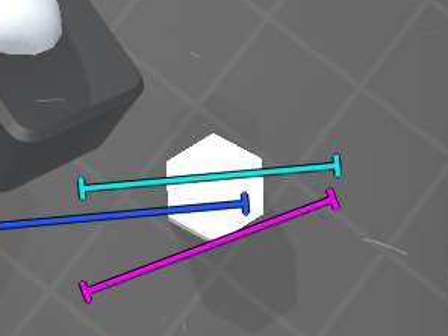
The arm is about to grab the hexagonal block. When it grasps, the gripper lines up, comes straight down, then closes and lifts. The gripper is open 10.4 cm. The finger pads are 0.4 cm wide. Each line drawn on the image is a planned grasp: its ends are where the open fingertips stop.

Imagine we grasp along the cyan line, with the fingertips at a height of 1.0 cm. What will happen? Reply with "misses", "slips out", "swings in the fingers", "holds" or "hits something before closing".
holds
